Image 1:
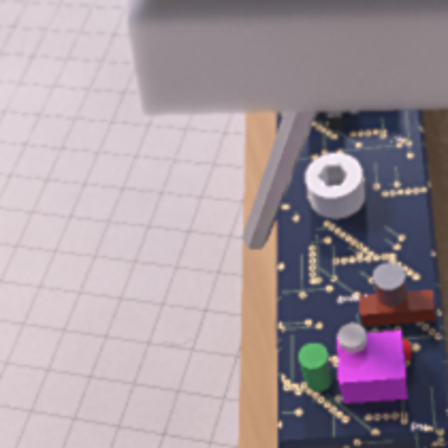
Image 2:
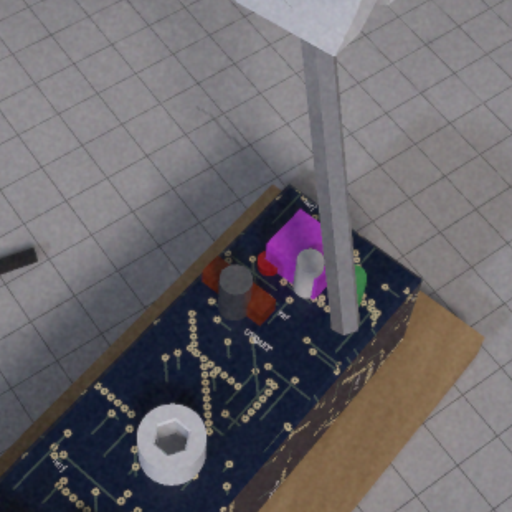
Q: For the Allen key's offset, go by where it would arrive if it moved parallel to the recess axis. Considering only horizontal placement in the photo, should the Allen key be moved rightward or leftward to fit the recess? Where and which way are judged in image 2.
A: It should be moved leftward.

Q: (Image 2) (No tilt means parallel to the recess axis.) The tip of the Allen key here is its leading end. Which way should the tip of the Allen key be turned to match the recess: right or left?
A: Left

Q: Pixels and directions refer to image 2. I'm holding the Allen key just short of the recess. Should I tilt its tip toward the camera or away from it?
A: Away from the camera.

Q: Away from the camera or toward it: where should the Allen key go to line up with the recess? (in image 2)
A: Toward it

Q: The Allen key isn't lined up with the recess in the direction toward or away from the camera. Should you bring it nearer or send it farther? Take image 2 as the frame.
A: Nearer

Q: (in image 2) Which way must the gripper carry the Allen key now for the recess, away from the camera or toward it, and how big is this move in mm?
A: Toward the camera, 12.1 mm.
